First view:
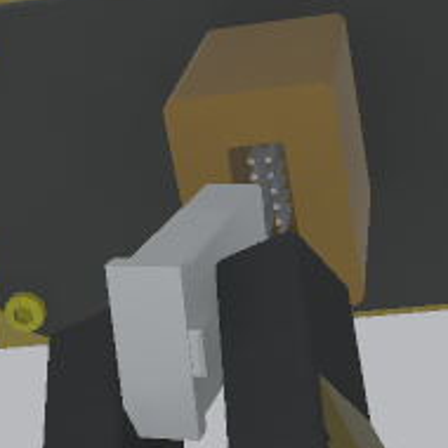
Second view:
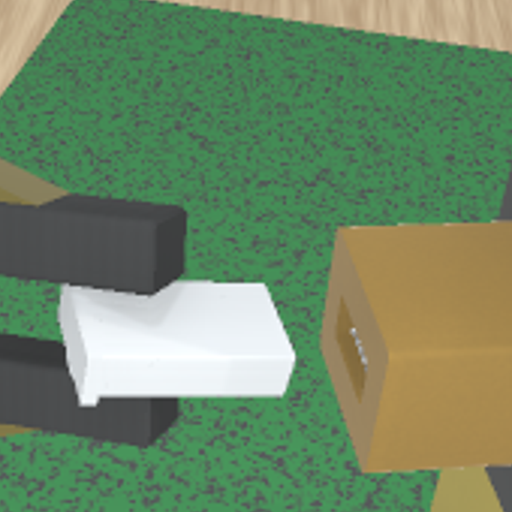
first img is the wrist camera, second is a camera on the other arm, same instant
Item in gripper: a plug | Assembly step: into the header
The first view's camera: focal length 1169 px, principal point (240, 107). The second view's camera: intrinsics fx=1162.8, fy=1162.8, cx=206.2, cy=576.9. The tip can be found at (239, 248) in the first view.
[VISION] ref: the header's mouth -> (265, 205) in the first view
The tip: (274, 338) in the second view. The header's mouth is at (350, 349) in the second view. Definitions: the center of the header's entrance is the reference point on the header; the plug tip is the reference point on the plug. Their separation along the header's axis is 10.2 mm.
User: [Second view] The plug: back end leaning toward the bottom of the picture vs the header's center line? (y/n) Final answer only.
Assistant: no

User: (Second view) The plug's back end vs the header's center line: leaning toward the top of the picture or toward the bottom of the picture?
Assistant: up

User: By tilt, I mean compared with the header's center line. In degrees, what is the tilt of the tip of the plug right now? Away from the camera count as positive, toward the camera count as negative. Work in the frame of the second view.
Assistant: +10°

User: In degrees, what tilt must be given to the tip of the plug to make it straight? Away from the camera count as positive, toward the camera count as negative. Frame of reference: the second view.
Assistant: -10°

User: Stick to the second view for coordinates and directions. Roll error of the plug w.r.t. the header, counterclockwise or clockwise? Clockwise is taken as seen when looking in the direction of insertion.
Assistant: clockwise

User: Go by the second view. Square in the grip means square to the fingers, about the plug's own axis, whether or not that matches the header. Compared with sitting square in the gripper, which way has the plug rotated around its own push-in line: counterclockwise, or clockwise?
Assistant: It has rotated clockwise, by 23 degrees.

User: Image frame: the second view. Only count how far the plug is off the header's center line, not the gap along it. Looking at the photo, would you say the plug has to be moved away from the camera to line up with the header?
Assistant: Yes

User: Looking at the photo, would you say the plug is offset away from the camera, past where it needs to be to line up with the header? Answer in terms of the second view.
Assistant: No

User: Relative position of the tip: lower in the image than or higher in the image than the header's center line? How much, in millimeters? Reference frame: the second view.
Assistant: higher, 1.7 mm

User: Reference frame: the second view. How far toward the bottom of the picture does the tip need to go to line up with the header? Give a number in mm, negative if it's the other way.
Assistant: 1.7
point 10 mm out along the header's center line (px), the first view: (255, 242)
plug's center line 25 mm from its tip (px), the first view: (158, 347)
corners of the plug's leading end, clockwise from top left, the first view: (204, 183), (261, 183), (274, 313), (218, 311)
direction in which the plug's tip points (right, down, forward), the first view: [0.29, -0.24, 0.93]
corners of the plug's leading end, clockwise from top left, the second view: (265, 281), (298, 357), (284, 397), (253, 321)
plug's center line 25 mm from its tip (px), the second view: (83, 336)
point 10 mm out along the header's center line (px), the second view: (275, 352)
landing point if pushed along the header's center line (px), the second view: (351, 335)
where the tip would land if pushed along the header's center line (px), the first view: (250, 210)
